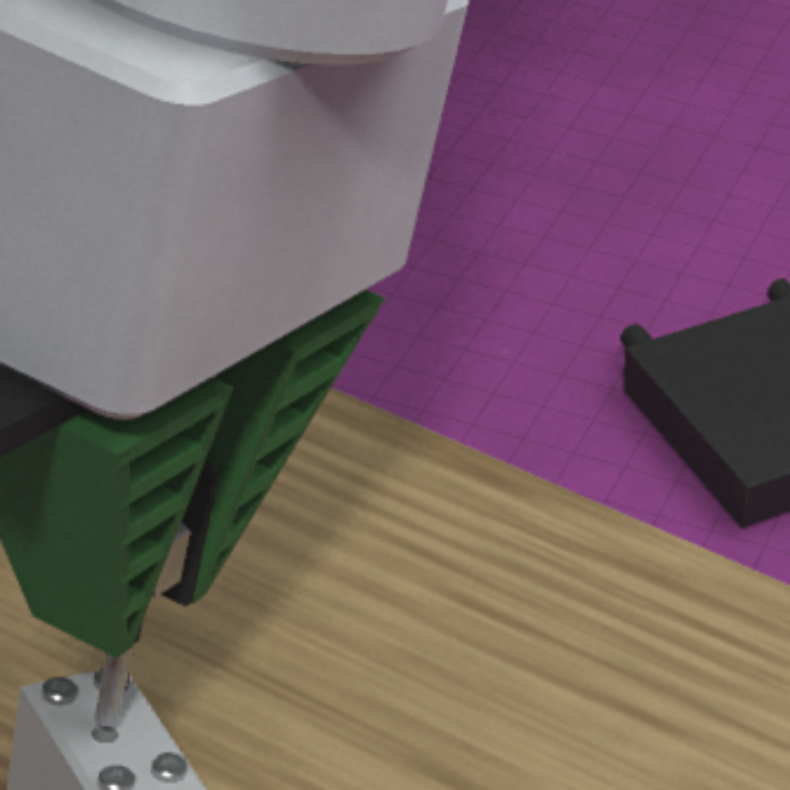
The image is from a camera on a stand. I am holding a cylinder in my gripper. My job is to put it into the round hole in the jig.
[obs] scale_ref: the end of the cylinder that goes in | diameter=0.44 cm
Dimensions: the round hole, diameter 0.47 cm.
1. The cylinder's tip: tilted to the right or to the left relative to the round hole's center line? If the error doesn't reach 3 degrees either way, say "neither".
neither
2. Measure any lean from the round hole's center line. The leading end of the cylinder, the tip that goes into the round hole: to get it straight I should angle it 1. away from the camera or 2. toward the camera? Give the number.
1
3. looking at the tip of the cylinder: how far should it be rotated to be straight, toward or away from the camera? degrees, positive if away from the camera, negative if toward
+4°
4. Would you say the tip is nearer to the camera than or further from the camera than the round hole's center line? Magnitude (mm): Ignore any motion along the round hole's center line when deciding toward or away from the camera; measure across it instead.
Further, 1.1 mm
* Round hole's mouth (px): [104, 734]
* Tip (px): [106, 719]
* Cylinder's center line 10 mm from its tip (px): [114, 675]
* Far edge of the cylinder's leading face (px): [107, 712]
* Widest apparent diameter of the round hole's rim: 26 px
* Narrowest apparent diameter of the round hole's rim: 17 px
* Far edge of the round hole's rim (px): [106, 726]
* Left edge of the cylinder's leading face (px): [94, 717]
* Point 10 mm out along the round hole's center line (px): [111, 693]
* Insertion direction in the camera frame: [-0.27, 0.80, 0.54]
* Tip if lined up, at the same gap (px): [106, 723]
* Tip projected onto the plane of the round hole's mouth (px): [104, 730]
